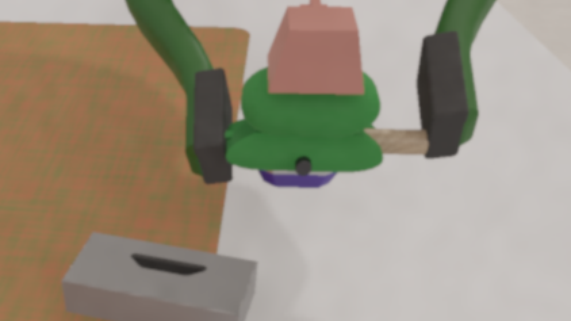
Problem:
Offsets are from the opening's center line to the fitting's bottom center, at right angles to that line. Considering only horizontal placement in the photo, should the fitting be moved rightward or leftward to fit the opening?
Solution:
It should be moved leftward.
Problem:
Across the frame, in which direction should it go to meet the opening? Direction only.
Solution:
left
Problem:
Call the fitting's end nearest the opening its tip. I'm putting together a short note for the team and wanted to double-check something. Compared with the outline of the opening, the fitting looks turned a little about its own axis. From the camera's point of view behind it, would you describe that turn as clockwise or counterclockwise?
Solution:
Counterclockwise
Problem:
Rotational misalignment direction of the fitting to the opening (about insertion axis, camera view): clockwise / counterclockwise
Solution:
counterclockwise
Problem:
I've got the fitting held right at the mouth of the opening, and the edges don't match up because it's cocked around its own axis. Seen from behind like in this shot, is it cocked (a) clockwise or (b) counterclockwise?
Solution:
b
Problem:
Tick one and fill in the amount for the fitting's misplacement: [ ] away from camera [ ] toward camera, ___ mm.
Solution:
Toward camera, 2.6 mm
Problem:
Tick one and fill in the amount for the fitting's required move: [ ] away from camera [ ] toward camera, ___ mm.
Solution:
Away from camera, 2.6 mm
